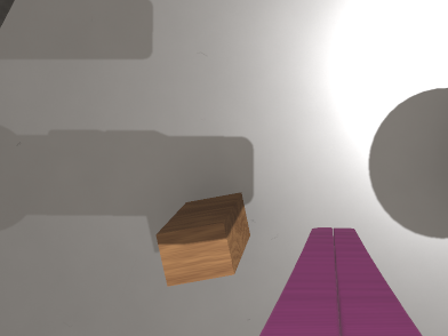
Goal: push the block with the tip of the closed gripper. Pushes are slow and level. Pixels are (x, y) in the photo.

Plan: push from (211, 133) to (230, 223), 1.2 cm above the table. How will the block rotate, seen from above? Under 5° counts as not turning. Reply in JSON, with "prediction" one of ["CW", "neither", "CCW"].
{"prediction": "CW"}
